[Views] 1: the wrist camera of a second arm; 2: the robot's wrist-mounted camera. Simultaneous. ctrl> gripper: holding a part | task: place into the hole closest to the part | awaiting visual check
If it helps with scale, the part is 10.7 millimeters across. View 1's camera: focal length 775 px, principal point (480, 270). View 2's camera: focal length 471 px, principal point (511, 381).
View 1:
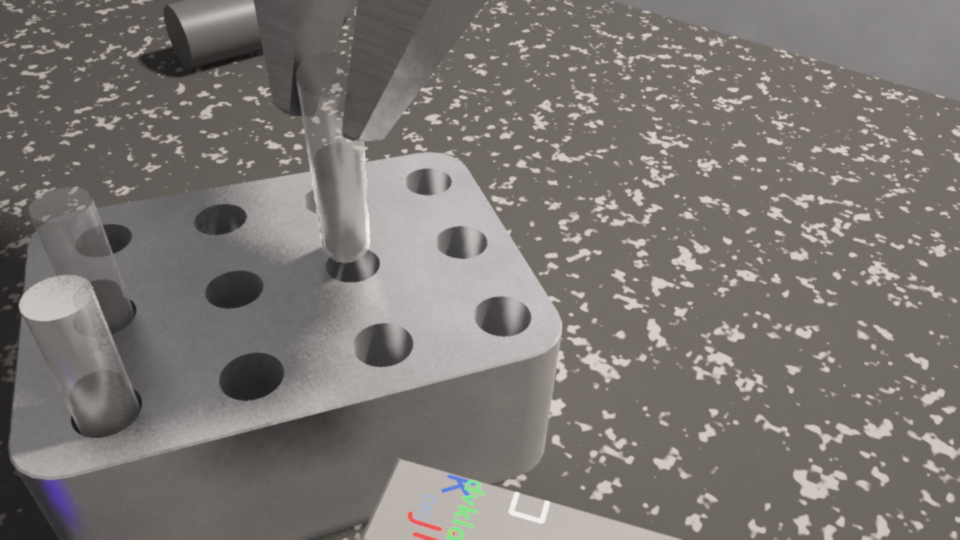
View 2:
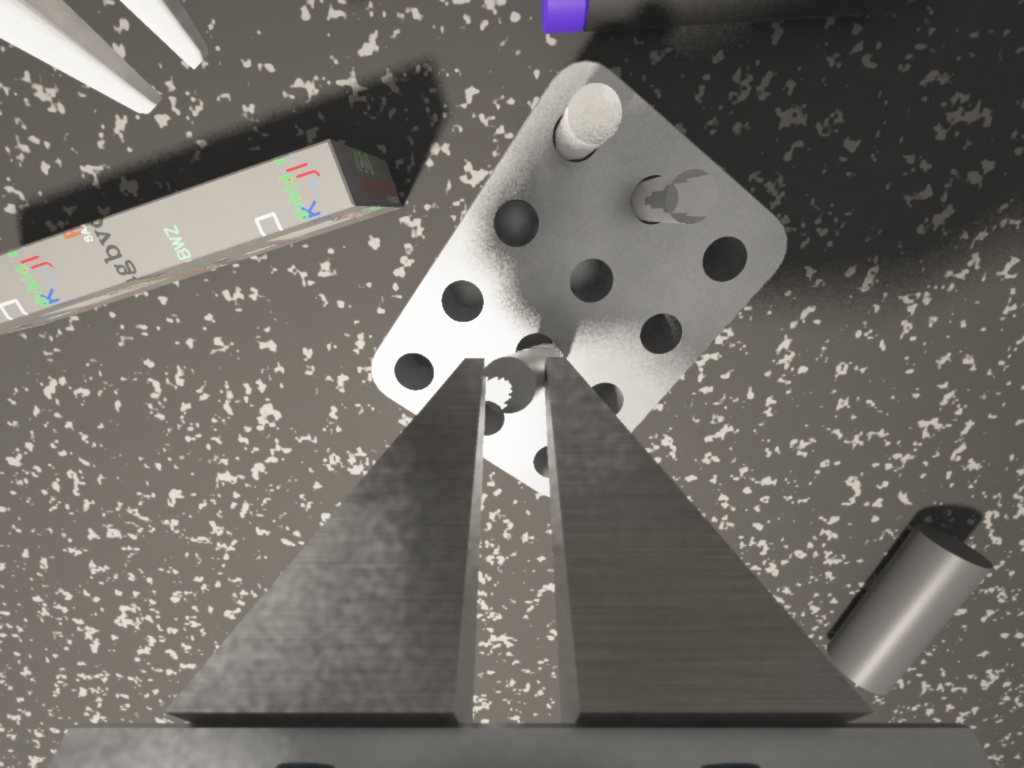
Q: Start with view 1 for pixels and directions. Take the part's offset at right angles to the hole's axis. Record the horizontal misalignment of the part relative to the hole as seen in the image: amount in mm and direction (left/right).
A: 1 mm left

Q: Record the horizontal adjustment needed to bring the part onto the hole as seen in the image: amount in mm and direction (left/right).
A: 1 mm right

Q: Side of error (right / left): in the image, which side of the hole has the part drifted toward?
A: Left

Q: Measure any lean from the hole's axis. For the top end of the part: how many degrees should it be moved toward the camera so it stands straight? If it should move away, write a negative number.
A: -17°

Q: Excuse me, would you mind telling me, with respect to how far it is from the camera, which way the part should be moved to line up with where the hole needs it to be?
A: Nearer the camera

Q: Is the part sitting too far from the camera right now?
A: Yes

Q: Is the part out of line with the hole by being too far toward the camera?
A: No
